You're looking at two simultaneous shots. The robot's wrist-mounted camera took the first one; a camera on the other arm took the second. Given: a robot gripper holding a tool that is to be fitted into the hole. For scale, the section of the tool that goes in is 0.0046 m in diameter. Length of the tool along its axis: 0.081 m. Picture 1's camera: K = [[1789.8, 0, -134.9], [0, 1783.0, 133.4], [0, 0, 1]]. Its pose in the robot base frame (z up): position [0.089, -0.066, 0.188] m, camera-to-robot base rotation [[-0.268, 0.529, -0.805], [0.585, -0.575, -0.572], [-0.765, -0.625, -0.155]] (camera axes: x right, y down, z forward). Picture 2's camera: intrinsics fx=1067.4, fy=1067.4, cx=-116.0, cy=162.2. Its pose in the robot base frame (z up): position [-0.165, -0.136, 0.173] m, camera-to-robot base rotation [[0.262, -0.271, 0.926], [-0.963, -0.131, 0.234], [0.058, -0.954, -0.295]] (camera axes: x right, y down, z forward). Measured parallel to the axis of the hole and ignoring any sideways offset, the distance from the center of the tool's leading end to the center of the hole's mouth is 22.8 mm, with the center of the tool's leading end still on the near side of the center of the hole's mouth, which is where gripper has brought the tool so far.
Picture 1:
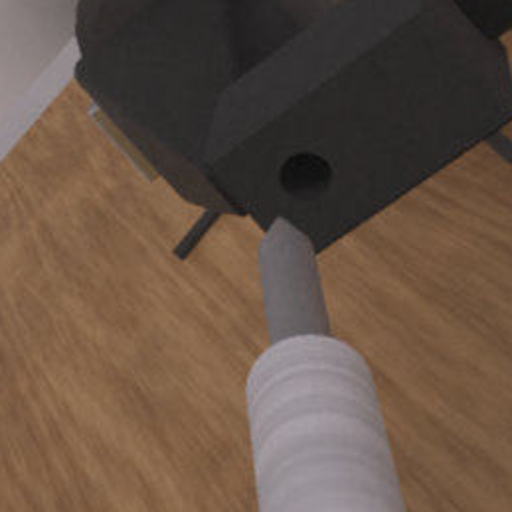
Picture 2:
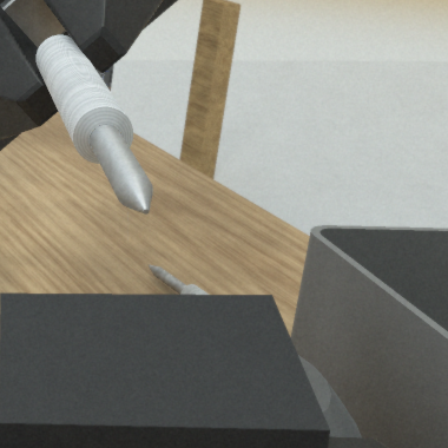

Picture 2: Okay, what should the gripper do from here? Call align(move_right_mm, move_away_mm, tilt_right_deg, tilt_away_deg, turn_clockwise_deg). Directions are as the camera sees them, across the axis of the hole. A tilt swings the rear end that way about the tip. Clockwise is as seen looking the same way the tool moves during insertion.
align(0.9, 5.2, 6, -3, 0)
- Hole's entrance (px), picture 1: (305, 176)
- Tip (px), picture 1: (279, 220)
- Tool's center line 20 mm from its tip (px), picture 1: (298, 325)
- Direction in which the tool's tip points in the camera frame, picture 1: [0.14, -0.35, 0.92]
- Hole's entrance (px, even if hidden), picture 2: (191, 352)
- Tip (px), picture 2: (146, 211)
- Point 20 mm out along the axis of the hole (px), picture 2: (166, 258)
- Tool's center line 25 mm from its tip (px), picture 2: (109, 146)
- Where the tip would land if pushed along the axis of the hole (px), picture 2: (171, 312)
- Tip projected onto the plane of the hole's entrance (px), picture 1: (292, 128)

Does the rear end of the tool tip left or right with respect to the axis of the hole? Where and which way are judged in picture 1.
Right

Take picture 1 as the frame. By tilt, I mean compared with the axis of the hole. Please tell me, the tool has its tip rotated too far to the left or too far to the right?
Too far to the left.

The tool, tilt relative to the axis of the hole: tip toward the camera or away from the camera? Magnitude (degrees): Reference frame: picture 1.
1° away
